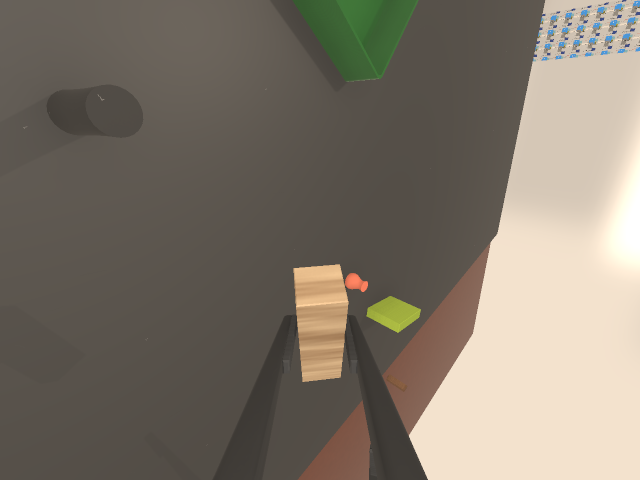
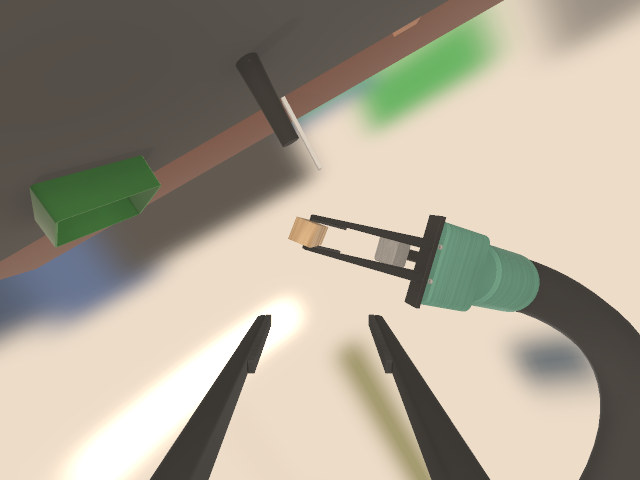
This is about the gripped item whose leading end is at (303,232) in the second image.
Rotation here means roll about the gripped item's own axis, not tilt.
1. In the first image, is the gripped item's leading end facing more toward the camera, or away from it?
away
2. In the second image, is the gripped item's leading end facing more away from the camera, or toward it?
toward
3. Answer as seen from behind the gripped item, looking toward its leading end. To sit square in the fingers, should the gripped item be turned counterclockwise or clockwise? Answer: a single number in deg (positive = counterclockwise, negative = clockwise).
-7
